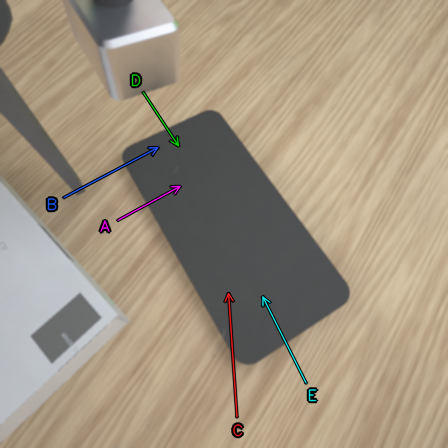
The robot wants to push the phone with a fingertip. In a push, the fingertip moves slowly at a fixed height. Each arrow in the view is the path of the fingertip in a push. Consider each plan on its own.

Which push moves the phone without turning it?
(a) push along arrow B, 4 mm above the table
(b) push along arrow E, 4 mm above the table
(b)
